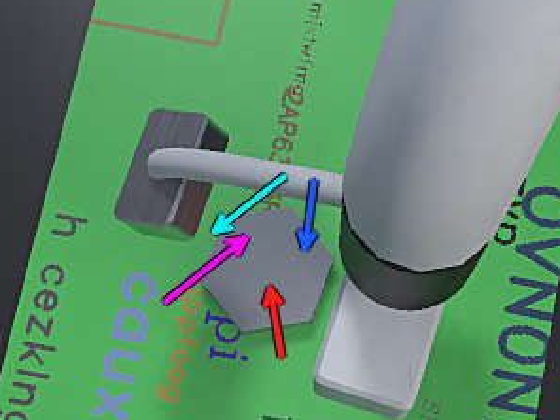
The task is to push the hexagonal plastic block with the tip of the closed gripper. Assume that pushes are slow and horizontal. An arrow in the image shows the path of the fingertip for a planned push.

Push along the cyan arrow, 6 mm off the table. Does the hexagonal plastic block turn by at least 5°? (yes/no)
yes
